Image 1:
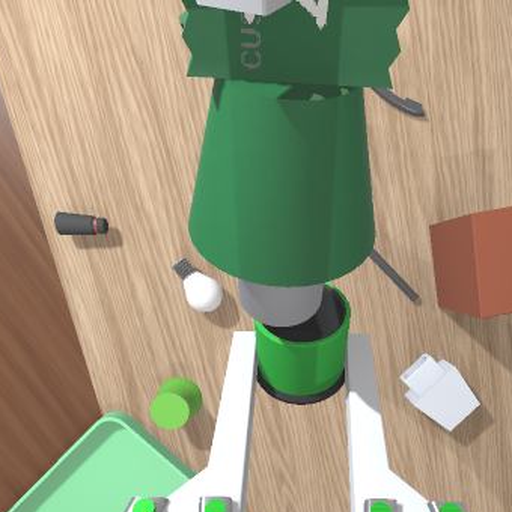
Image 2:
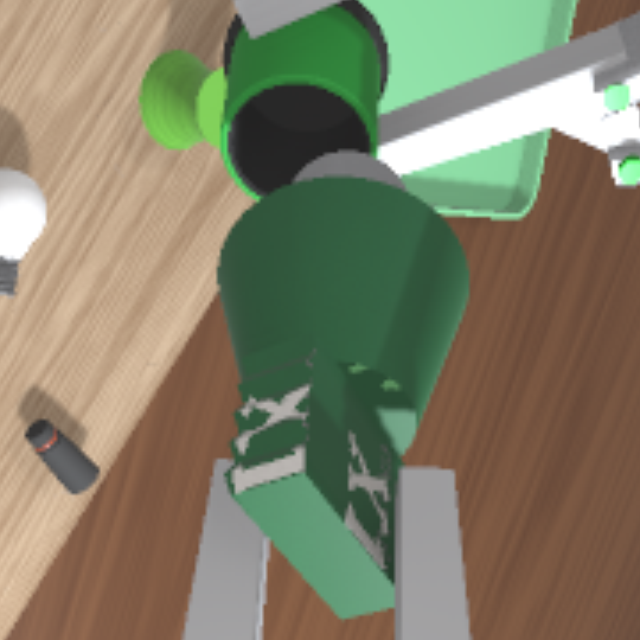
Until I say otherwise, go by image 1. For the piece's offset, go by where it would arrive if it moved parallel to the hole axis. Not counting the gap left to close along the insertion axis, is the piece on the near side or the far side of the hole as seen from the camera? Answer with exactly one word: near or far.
near
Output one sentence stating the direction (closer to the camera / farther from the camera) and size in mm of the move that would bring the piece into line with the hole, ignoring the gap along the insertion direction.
Move it 7 mm farther from the camera.
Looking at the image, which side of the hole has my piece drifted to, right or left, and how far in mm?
Left, 5 mm
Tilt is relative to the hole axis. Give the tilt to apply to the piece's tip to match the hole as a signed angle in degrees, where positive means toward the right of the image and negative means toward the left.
+4°
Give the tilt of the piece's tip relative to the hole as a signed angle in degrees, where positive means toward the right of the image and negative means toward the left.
-4°
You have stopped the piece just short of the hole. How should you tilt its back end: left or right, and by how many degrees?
Left, 4°
